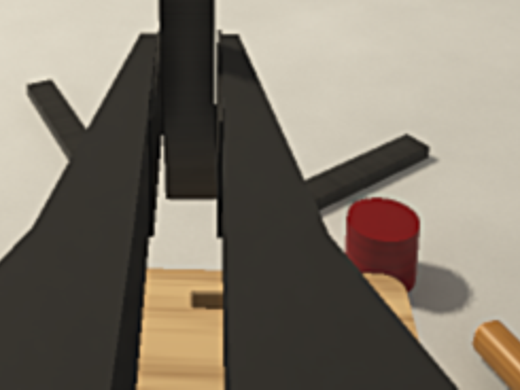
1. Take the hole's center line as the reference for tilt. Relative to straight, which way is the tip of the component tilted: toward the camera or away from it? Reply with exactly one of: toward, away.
away
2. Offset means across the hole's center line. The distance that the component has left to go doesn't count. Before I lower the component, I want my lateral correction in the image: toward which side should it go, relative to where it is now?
The right.
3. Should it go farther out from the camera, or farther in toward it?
Farther out from the camera, 11.7 mm.
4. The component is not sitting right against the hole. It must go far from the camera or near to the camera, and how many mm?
Far from the camera, by 11.7 mm.
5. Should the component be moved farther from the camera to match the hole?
Yes
